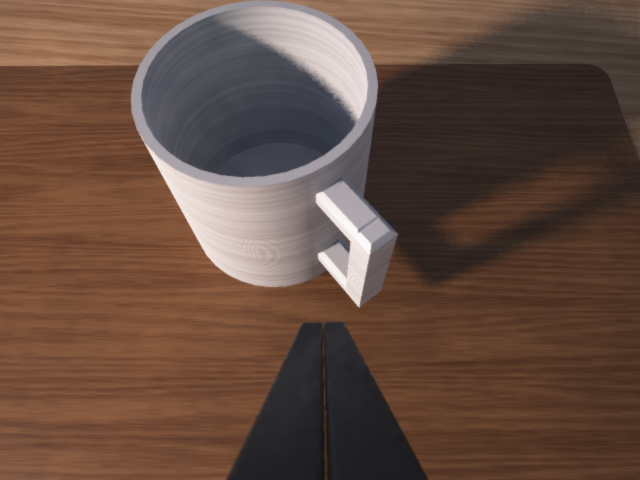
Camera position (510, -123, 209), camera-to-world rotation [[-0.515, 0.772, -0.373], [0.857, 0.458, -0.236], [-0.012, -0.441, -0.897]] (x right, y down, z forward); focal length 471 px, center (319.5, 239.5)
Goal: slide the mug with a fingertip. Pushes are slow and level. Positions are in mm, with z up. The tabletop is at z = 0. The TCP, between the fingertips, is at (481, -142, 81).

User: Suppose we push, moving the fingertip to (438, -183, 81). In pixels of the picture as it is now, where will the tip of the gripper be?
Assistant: (281, 158)

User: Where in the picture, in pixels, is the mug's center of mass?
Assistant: (278, 176)

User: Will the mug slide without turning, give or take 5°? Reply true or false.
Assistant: true

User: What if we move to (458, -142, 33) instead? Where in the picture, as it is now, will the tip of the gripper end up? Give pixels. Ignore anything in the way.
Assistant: (354, 313)

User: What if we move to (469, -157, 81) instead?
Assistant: (299, 271)

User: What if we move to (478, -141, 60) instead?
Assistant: (329, 341)
